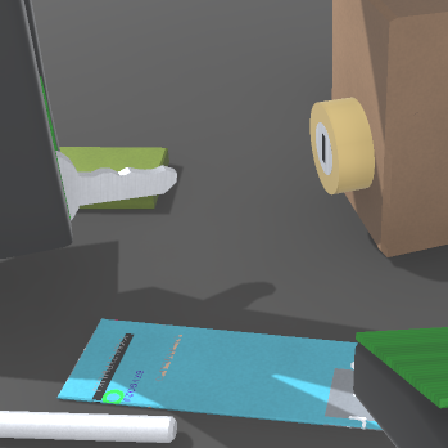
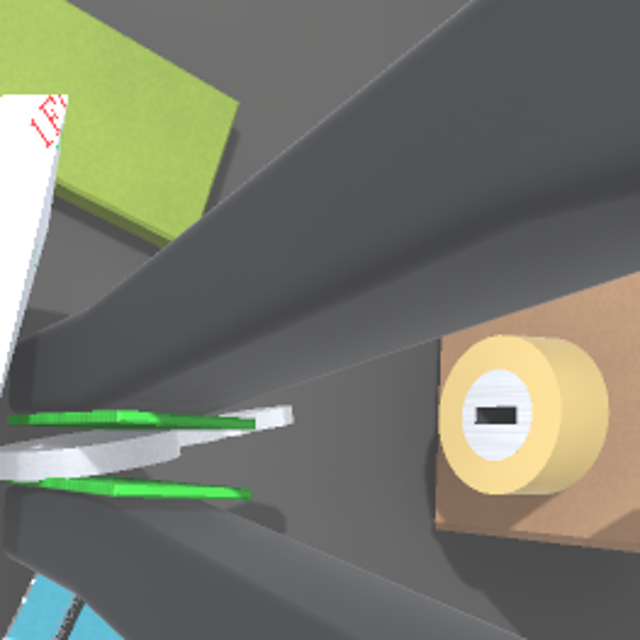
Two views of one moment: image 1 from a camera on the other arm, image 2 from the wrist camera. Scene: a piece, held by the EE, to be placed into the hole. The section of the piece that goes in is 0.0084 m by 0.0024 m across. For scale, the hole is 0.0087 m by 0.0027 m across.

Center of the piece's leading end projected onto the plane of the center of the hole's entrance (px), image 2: (495, 419)
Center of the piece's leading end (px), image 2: (286, 414)
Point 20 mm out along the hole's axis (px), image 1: (250, 161)

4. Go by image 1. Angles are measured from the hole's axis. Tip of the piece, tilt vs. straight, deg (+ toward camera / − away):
-12°

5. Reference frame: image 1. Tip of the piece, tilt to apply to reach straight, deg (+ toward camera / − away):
12°
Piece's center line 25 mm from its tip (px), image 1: (72, 188)

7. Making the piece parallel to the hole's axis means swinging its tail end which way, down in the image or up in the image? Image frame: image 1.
Down
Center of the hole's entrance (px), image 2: (495, 415)
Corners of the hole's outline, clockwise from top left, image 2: (475, 407), (517, 406), (517, 423), (475, 423)

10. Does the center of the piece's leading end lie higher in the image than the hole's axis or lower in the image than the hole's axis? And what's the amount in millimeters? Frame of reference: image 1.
Lower, 0.3 mm
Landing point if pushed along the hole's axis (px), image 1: (324, 149)
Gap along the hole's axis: 39.6 mm
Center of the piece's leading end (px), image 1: (175, 175)
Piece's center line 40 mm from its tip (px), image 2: (49, 458)
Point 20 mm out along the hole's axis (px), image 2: (395, 412)
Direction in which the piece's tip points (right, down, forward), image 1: [0.83, -0.11, 0.55]
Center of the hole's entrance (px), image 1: (323, 148)

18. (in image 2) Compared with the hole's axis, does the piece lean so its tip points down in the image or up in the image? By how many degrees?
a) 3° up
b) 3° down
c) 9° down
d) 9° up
d

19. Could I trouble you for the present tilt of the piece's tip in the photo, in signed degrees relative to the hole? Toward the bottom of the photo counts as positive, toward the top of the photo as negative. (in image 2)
-9°
